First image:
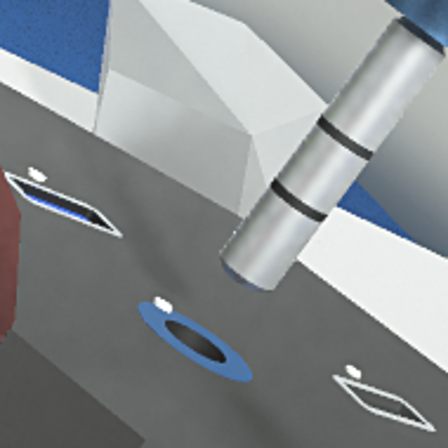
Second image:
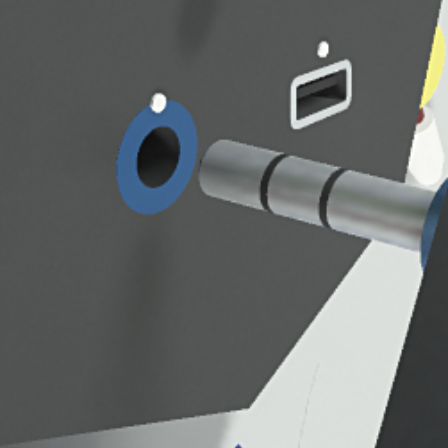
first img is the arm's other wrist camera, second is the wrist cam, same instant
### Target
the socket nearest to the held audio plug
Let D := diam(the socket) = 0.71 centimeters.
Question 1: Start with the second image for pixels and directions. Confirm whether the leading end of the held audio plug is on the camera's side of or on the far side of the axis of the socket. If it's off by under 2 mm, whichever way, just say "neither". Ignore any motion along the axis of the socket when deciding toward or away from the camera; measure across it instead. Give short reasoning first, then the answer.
The second image: tip at (211, 165), socket at (158, 156)
The first image: tip at (240, 278), socket at (195, 341)
Let g be the gap along the axis, d the offset away from the second image's camera, and s the offset downward in the second image
s ≈ -0.2 mm
In the second image it looks 5.7 mm out along the axis: 0.77 g + 0.64 d = 5.7
In the first image it looks 0.1 mm across the axis (right is positive): 0.91 d + 0.42 s = 0.1
Solving: g = 7.2 mm, d = 0.2 mm
Final answer: neither

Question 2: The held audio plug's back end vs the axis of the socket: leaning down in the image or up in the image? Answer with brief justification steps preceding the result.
Tip at (211, 165)
20 mm back along its center line: (364, 205)
If it were straight, that would be at (365, 195)
The difference has a component of 9.7 px down in the image
At about 9.74 px/mm, that's 9.7 / 9.74 = 1.0 mm
Its back end leans asin(1.0 / 20) = 3° that way, so its tip points up in the image
Final answer: down
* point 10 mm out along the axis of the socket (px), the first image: (255, 255)
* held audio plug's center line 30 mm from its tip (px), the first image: (425, 29)
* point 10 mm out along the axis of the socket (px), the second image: (229, 170)
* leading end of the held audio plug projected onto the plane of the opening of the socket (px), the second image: (159, 155)
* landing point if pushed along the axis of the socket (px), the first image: (196, 341)
